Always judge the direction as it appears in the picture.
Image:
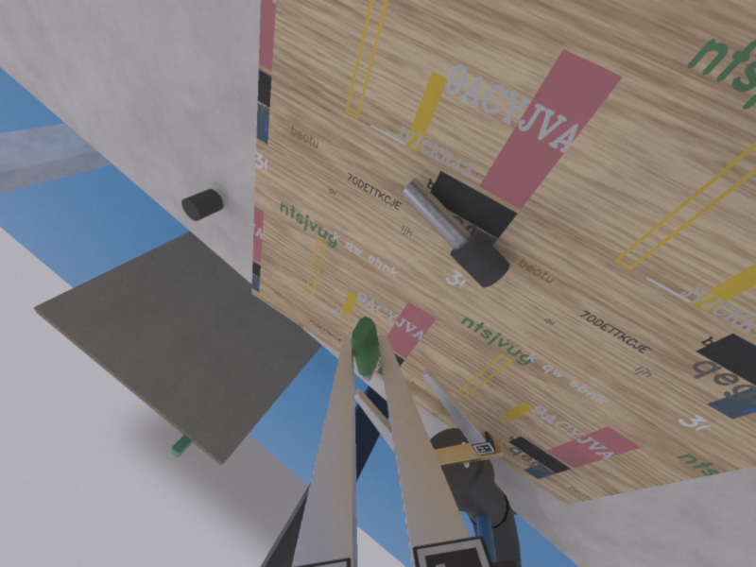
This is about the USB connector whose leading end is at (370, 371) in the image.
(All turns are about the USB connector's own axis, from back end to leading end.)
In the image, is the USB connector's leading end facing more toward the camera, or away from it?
away

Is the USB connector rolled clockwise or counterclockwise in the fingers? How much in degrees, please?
32° clockwise
